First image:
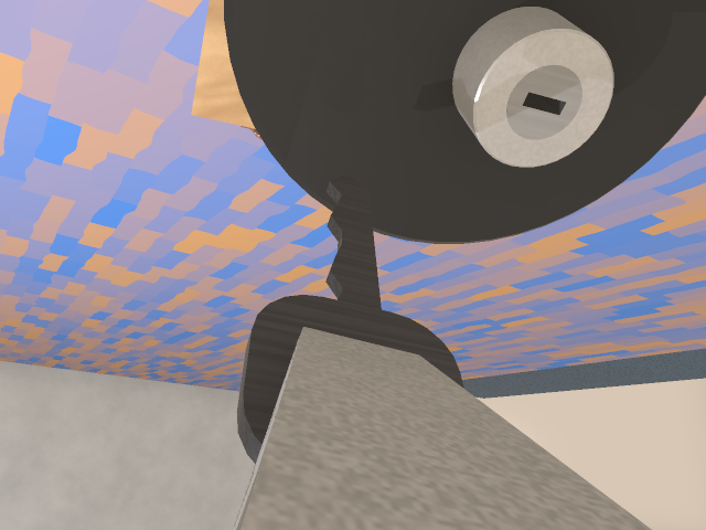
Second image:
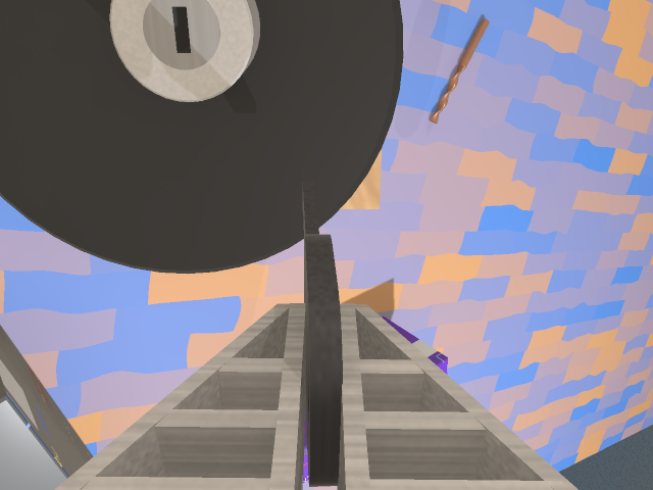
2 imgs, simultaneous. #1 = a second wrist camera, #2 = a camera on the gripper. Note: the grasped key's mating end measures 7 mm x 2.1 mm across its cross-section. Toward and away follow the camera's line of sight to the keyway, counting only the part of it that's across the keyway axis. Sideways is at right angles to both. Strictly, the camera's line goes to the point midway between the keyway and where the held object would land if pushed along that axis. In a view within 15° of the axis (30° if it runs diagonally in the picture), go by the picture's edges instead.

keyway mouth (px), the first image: (544, 103)
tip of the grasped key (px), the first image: (346, 182)
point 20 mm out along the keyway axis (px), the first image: (598, 159)
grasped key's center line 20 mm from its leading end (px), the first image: (350, 252)
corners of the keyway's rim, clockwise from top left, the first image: (528, 91), (566, 102), (559, 115), (522, 105)
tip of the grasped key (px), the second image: (307, 191)
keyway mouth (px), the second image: (181, 30)
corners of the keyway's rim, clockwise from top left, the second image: (171, 6), (186, 6), (191, 52), (177, 53)
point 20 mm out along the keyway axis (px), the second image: (150, 41)
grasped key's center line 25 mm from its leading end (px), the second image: (312, 262)
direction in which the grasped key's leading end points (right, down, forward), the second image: [-0.06, -0.51, 0.86]
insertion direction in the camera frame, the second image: [-0.02, -0.42, 0.91]
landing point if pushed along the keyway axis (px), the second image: (308, 189)
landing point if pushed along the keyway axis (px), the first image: (345, 178)
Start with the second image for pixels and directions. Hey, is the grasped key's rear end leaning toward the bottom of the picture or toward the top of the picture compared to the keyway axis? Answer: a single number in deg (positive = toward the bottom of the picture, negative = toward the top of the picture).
5
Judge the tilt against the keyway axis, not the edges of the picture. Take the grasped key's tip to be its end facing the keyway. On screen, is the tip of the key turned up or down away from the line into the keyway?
up
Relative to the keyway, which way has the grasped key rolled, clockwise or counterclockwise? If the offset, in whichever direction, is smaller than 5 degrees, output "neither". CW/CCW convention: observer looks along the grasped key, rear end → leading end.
neither
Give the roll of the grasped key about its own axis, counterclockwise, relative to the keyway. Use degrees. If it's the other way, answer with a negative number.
-1
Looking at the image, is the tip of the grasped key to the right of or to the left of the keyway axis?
right
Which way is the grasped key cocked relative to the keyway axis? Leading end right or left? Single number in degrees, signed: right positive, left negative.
-2
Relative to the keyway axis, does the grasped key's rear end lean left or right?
right
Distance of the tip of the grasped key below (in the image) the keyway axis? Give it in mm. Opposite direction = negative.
28.7
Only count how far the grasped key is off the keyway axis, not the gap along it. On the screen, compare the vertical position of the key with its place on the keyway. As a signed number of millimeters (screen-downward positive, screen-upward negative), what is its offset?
+28.7 mm
